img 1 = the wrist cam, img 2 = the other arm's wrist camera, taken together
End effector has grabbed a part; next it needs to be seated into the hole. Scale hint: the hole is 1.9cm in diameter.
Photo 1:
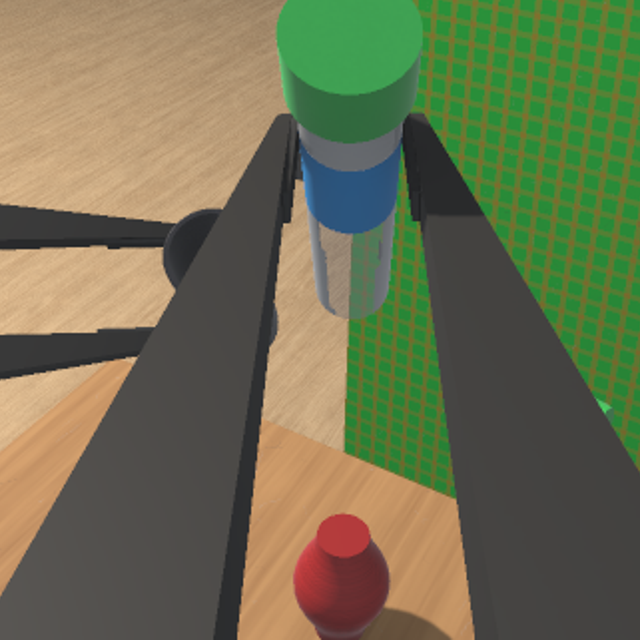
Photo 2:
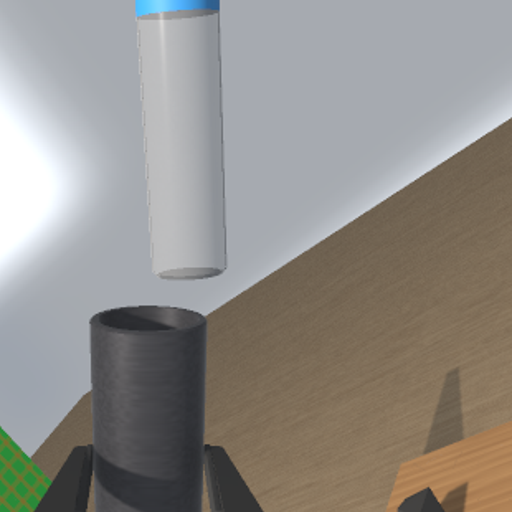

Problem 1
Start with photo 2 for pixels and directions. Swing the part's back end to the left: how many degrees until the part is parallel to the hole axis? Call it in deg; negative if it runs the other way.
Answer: -3.7

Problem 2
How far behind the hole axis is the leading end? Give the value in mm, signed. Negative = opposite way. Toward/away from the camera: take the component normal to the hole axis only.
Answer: 32.6

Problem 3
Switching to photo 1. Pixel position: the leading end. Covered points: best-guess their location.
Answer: (352, 284)

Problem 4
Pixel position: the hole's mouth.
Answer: (209, 252)

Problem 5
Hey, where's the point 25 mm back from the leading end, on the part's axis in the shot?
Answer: (351, 244)

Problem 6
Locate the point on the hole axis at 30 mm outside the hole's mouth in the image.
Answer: (190, 208)

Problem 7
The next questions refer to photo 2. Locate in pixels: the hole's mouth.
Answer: (148, 318)

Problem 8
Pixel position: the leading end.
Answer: (189, 273)

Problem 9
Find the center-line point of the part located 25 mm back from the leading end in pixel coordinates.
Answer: (184, 153)

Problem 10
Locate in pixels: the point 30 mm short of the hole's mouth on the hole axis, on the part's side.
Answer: (148, 146)

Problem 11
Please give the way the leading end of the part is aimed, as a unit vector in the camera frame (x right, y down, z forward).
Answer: [0.06, 0.92, 0.38]

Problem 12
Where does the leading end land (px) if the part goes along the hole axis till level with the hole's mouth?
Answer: (189, 283)

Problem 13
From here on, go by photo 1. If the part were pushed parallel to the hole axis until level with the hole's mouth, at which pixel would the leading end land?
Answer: (352, 287)

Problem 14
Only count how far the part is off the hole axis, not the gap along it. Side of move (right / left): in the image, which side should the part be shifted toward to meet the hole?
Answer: Left

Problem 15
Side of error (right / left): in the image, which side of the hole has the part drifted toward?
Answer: Right
